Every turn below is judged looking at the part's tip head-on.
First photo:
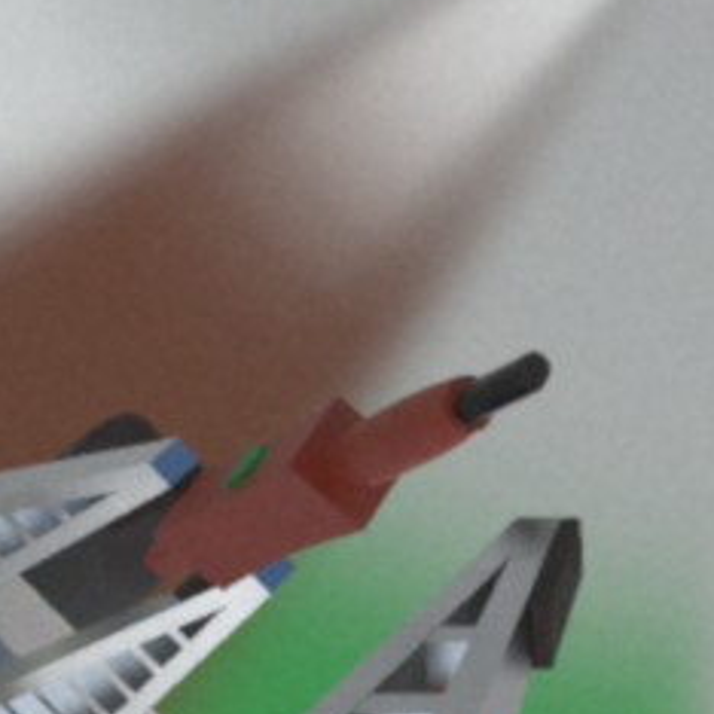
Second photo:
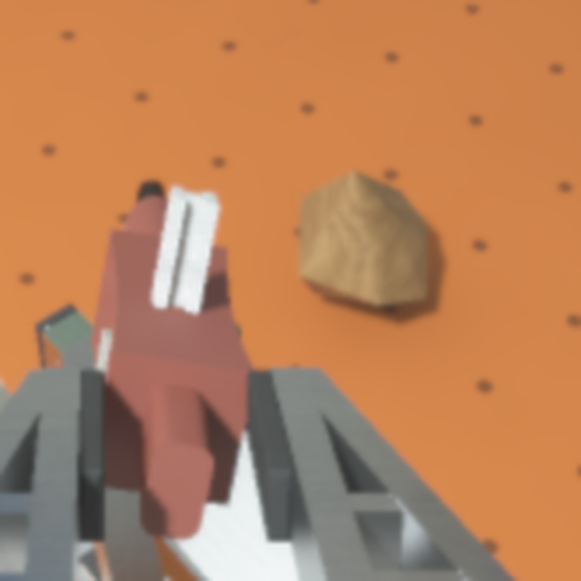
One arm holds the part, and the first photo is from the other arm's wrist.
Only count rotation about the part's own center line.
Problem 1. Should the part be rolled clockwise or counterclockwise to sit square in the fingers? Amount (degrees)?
10° clockwise
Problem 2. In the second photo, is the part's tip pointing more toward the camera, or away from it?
Away
